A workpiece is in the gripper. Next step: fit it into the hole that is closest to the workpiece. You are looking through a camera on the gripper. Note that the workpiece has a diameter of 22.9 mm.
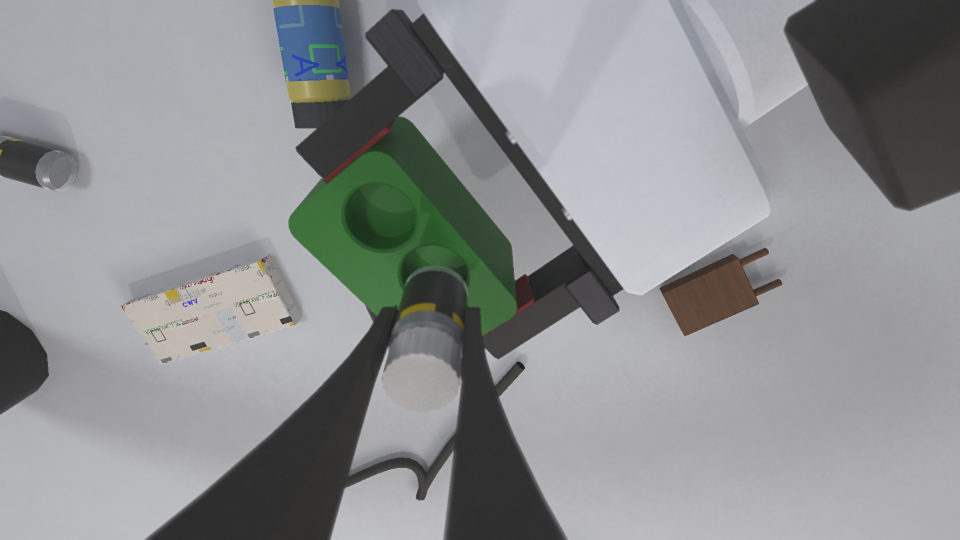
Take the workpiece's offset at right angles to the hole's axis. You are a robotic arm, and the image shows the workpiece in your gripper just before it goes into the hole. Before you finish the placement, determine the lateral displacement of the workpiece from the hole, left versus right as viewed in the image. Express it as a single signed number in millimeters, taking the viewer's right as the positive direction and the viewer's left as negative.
+1.9 mm
